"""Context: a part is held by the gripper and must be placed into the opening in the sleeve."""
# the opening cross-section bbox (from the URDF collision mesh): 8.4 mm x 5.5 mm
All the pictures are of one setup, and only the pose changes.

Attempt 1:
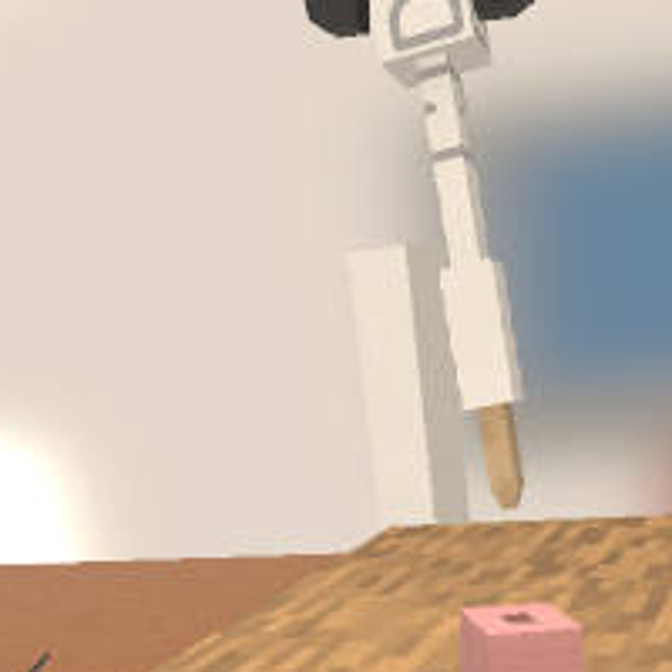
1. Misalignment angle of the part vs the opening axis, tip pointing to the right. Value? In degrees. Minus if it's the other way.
9.7
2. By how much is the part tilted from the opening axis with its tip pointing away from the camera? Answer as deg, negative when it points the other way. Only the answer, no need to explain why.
-4.0
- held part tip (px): x=510, y=508
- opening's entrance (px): x=519, y=617
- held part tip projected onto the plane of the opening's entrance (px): x=510, y=618

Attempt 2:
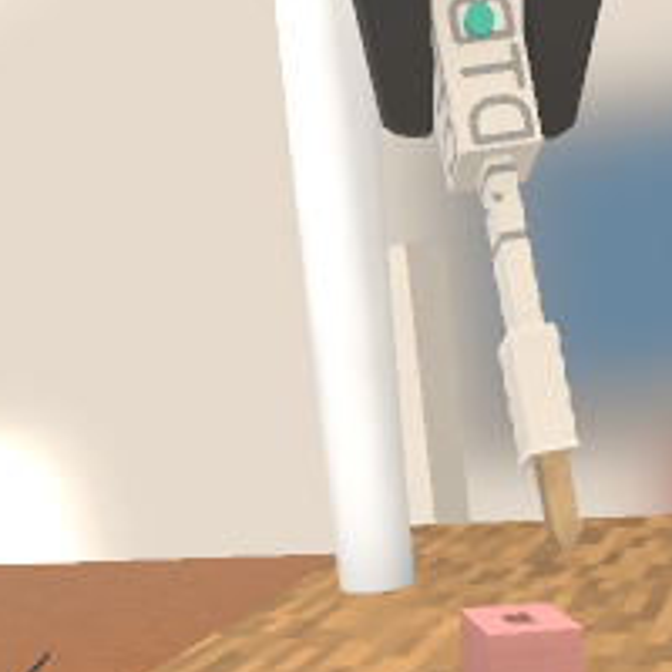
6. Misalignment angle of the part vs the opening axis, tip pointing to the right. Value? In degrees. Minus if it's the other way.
11.8
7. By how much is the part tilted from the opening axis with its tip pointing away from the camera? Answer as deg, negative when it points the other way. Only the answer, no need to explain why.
-14.8
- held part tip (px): x=566, y=550
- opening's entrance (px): x=519, y=617
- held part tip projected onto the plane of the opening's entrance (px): x=565, y=605

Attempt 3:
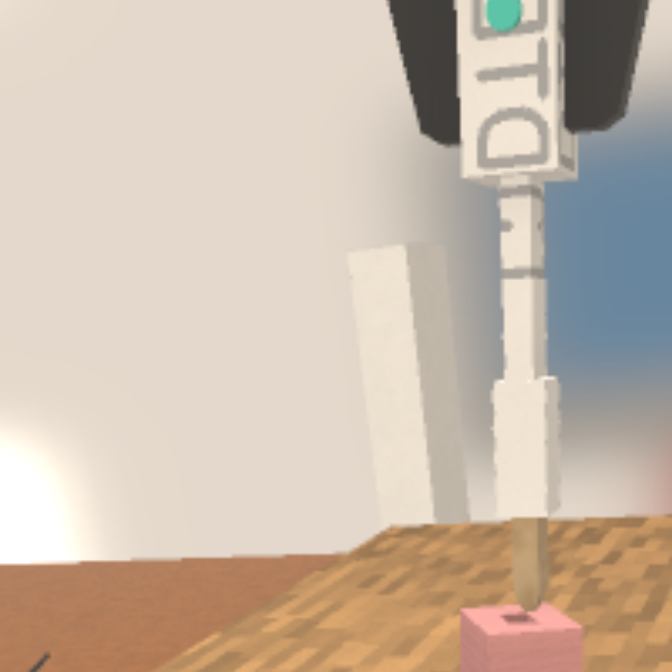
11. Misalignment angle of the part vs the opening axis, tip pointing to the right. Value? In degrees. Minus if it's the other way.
1.8
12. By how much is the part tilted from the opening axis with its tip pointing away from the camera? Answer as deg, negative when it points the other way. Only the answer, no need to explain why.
0.9
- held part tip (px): x=531, y=609
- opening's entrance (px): x=519, y=617
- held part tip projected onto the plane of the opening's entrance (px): x=531, y=618

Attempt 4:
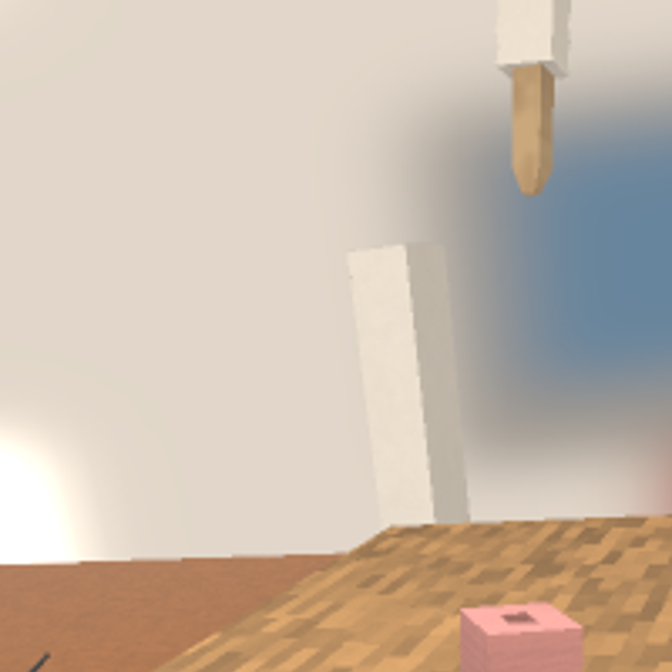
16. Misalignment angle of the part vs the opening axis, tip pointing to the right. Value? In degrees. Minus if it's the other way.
-0.6
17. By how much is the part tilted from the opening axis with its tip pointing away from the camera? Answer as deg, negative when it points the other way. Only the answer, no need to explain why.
-2.2
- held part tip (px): x=530, y=194
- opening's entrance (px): x=519, y=617
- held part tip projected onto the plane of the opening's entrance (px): x=526, y=610

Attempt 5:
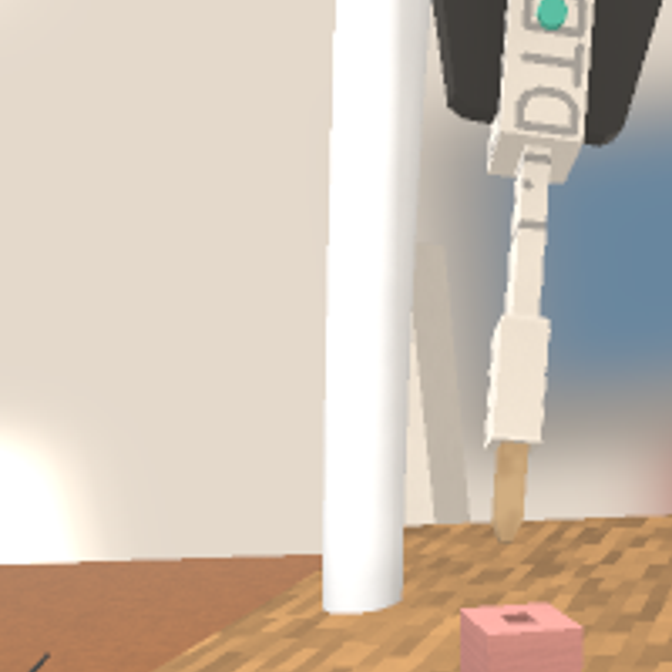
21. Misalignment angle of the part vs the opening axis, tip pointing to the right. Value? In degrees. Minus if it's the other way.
-4.0
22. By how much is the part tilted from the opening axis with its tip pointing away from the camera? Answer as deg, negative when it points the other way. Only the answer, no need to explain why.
-18.3
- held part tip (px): x=504, y=542
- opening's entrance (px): x=519, y=617
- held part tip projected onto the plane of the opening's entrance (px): x=504, y=607

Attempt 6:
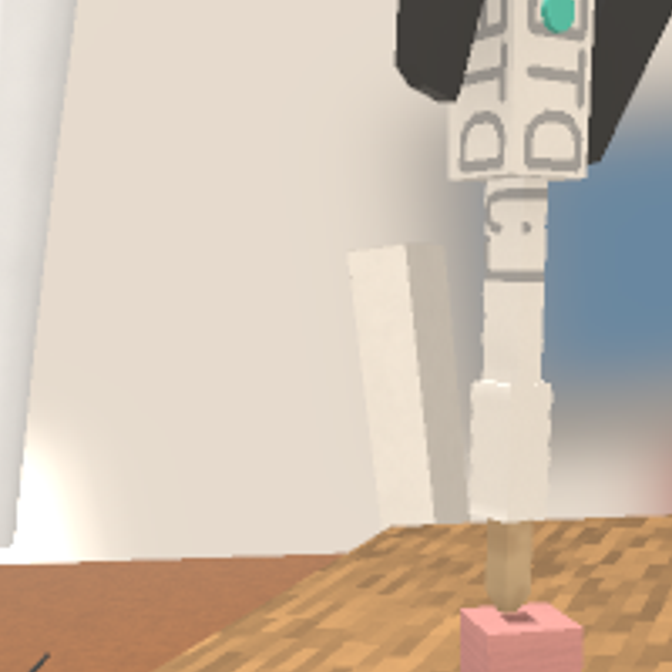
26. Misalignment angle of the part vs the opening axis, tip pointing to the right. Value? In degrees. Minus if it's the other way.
-1.2
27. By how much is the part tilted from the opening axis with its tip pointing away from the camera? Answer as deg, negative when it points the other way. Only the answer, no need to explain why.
2.9
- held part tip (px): x=505, y=611
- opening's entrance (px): x=519, y=617
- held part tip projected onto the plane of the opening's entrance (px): x=505, y=618

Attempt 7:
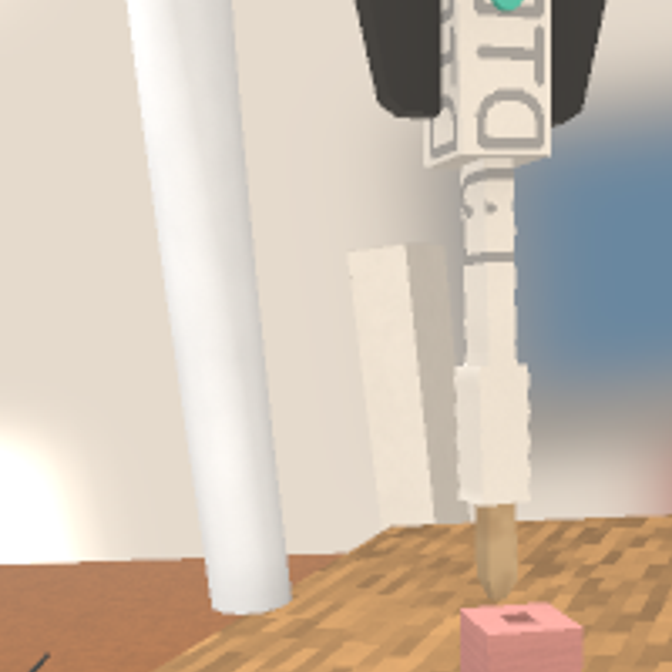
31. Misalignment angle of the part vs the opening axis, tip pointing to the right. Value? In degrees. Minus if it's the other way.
1.2
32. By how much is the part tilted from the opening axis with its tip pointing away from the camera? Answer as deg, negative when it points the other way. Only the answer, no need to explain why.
0.8
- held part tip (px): x=496, y=598
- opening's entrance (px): x=519, y=617
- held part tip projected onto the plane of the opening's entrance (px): x=496, y=619
